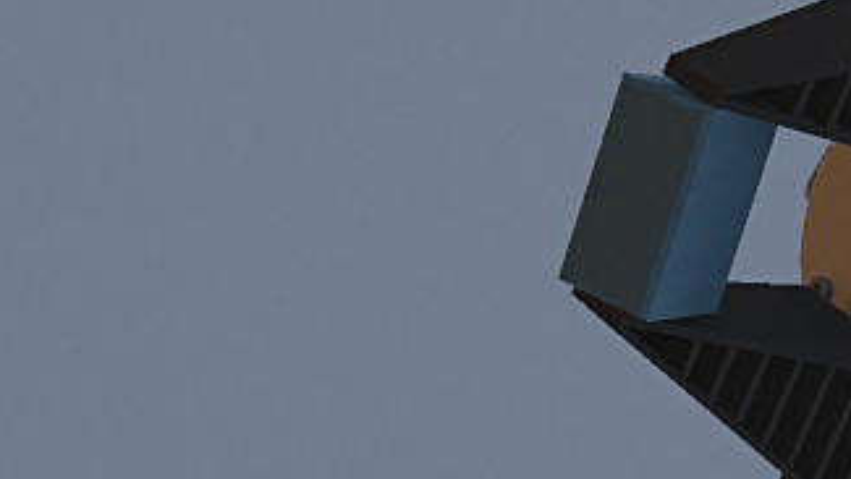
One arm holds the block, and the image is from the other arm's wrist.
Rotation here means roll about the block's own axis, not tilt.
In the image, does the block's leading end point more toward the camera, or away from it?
toward
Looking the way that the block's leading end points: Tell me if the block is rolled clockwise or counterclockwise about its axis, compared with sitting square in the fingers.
clockwise
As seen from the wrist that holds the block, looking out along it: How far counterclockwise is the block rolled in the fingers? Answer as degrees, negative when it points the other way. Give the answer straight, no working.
-5
